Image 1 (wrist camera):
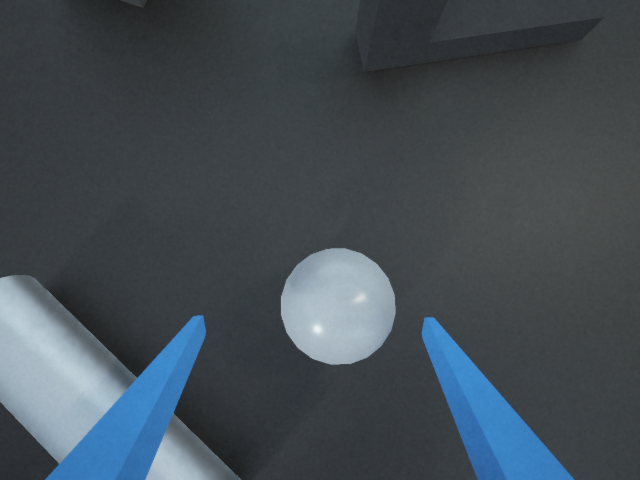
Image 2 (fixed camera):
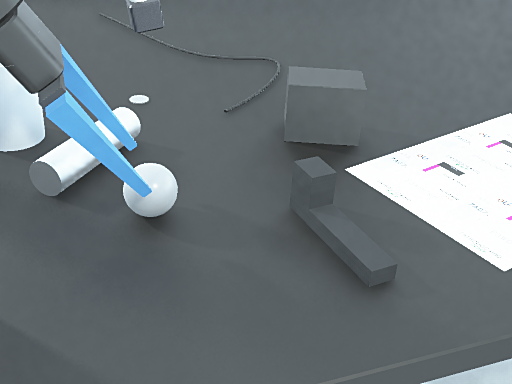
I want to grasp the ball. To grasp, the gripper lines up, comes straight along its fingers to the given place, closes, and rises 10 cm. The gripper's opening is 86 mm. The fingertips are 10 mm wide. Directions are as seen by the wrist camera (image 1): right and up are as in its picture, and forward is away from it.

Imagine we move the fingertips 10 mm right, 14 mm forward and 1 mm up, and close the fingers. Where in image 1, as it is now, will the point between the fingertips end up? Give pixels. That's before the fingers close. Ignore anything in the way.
(338, 314)

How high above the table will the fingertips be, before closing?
29 mm

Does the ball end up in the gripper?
Yes.

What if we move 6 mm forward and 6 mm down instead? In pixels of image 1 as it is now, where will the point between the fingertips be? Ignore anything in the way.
(314, 335)

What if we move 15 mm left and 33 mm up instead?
(276, 239)

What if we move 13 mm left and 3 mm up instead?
(282, 318)
